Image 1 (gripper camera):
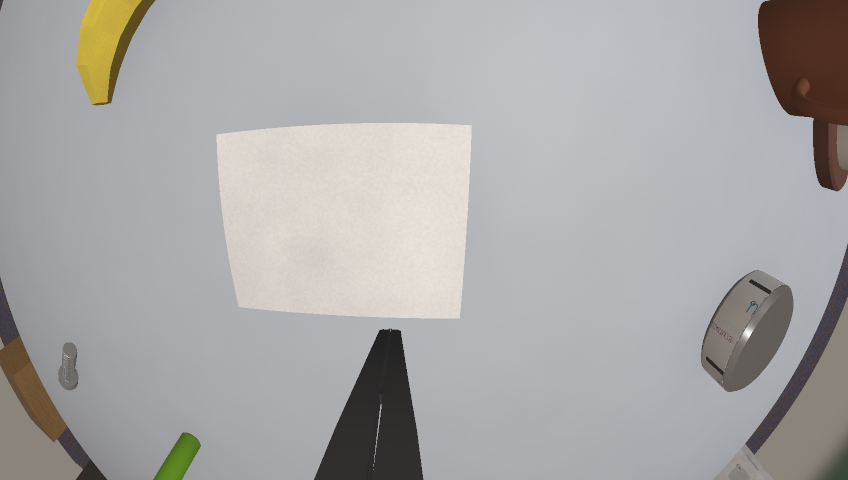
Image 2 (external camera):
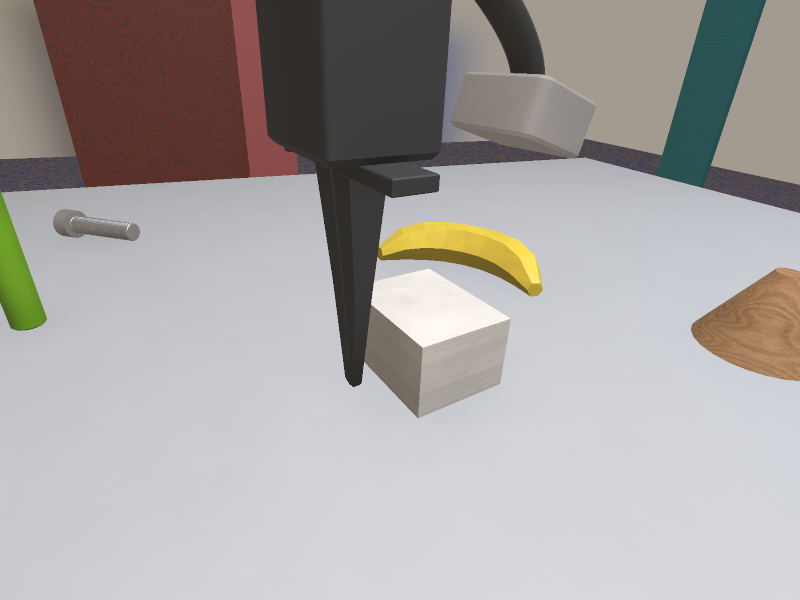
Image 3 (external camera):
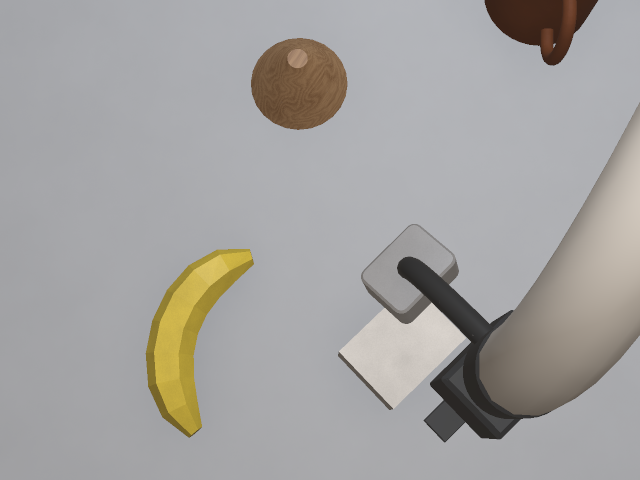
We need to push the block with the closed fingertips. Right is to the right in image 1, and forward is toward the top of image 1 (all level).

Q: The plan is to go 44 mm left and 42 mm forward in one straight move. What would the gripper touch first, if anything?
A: The block
